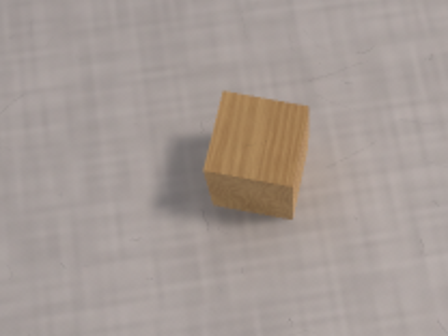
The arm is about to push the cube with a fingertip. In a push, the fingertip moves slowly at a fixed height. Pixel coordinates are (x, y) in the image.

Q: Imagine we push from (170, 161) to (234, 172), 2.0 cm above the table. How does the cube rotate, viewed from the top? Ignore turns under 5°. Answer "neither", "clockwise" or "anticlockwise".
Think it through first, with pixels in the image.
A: In the image, it goes mostly right.
The center of mass is at (259, 157).
The push's line passes below the center of mass.
Pushing right, below the center of mass, turns it counterclockwise.
Answer: anticlockwise
